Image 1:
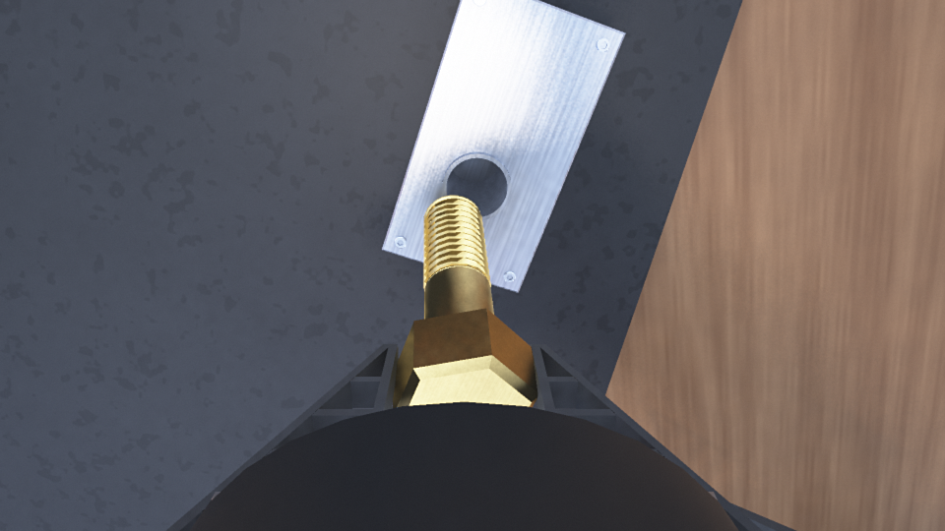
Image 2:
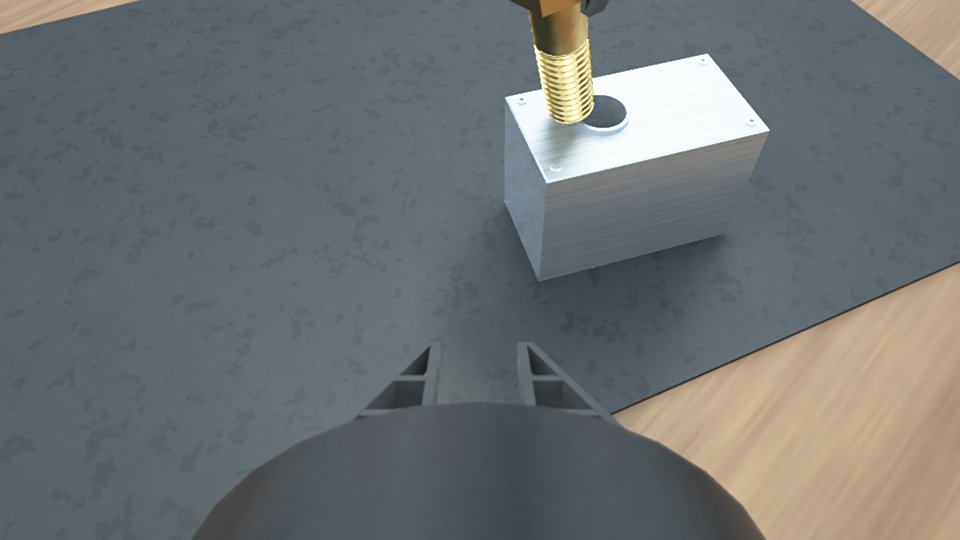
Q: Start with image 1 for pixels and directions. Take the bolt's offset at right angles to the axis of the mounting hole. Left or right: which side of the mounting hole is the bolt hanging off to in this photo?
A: left

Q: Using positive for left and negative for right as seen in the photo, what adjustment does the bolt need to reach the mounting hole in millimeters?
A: -8 mm

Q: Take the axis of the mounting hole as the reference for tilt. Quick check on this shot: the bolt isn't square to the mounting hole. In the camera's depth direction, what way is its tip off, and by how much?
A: Toward the camera, 15°

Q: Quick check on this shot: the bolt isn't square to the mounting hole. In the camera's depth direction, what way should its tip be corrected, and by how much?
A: Away from the camera, 15°

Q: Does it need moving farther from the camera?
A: No.

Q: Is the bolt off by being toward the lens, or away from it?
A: Away from the lens, 10 mm.

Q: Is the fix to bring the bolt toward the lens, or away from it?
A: Toward the lens, 10 mm.

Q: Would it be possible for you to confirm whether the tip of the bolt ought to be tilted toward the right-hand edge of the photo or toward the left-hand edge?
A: It ought to be tilted toward the right-hand edge.

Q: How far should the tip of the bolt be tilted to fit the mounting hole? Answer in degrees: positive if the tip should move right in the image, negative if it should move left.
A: +3°

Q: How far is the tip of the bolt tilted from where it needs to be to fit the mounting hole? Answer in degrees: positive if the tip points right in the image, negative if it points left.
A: -3°
